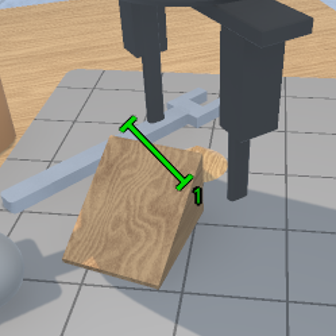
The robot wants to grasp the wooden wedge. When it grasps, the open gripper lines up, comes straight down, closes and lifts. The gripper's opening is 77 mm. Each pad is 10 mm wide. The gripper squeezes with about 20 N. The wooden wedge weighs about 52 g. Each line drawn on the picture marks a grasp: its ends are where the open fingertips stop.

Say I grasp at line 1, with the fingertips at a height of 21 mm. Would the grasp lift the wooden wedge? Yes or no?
No
